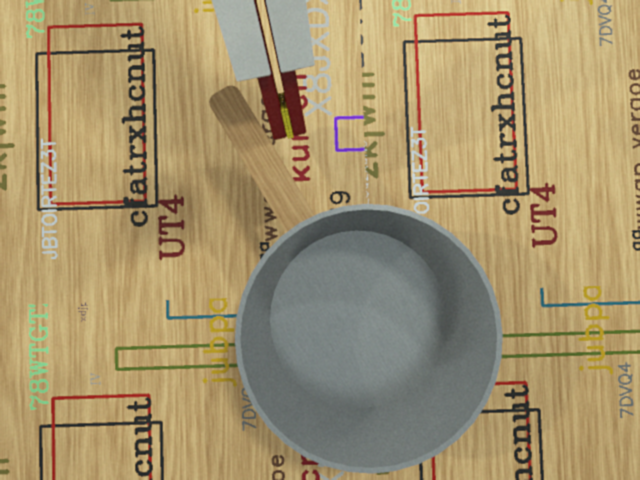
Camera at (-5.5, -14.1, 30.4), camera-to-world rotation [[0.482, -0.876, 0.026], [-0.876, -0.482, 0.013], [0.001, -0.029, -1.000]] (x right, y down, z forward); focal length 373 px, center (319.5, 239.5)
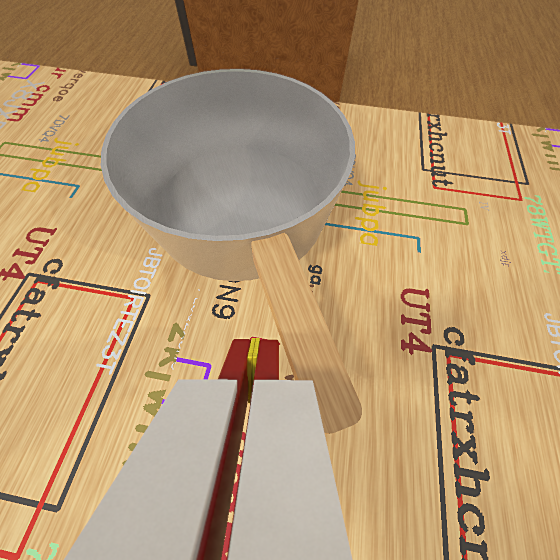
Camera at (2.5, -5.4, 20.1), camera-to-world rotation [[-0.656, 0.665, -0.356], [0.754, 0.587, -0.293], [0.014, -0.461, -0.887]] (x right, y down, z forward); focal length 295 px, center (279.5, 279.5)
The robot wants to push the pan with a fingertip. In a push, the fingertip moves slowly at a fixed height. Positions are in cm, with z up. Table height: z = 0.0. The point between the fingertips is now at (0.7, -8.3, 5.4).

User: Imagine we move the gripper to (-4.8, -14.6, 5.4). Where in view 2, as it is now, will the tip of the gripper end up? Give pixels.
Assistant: (242, 224)

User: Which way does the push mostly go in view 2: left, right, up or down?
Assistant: up

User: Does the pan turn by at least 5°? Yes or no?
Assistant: No
